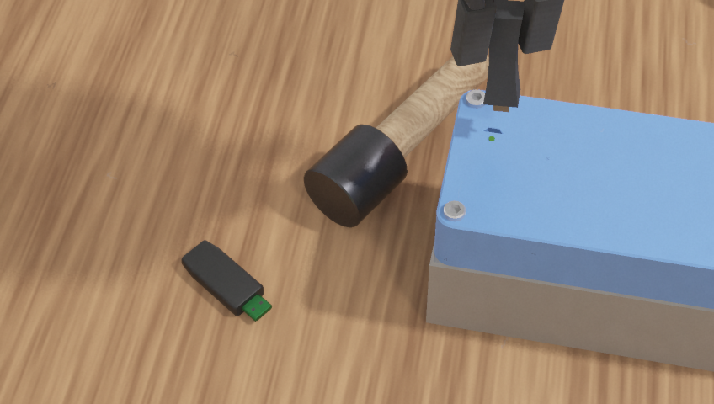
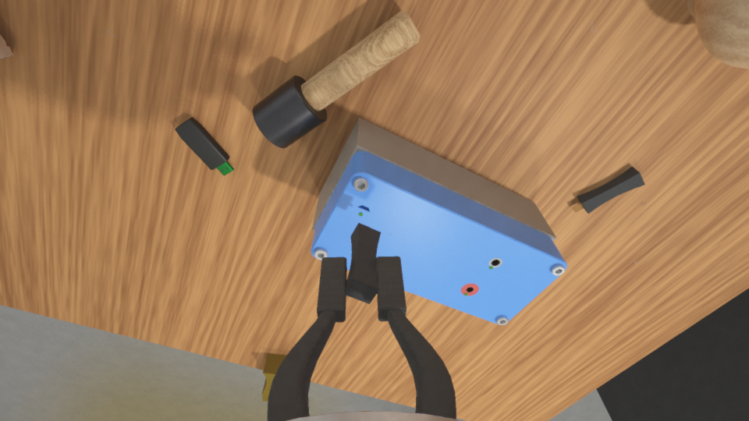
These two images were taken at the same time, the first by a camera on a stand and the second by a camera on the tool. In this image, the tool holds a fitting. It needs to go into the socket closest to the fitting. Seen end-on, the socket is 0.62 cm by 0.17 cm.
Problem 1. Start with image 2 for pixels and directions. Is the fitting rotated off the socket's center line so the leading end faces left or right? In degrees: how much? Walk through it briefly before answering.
Leading end at [366, 226]
30 mm back along its center line: [362, 270]
If it were straight, that would be at [365, 275]
The difference has a component of 2.7 px left
At about 2.65 px/mm, that's 2.7 / 2.65 = 1.0 mm
Its tail end leans asin(1.0 / 30) = 2° that way, so its leading end points right
=> 2° right

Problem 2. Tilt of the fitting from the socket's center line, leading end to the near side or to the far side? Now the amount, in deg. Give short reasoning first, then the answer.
Leading end at [366, 226]
30 mm back along its center line: [362, 270]
If it were straight, that would be at [365, 275]
The difference has a component of 4.6 px to the near side
At about 1.91 px/mm, that's 4.6 / 1.91 = 2.4 mm
Its tail end leans asin(2.4 / 30) = 5° that way, so its leading end points to the far side
=> 5° to the far side

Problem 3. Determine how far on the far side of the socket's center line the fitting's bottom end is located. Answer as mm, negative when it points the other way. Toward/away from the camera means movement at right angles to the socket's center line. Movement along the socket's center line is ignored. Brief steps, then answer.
Image 2: leading end at [366, 226], socket at [364, 208]
Image 1: leading end at [501, 110], socket at [493, 130]
Let g be the gap along the axis, d the offset away from image 2's camera, and s the offset to the right in image 2
s ≈ 1.1 mm
In image 2 it looks 8.3 mm out along the axis: 0.57 g + 0.82 d = 8.3
In image 1 it looks 6.4 mm out along the axis: 0.64 g - 0.71 d + 0.29 s = 6.4
Solving: g = 11.7 mm, d = 2.0 mm
=> +2.0
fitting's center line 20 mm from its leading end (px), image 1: [503, 63]
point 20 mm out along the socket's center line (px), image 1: [498, 88]
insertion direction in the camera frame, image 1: [0.02, 0.59, 0.81]
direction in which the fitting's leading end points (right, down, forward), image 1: [0.07, 0.65, 0.76]
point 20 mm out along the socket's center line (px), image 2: [363, 235]
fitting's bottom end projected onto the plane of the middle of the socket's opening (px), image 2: [366, 211]
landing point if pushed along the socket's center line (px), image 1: [498, 134]
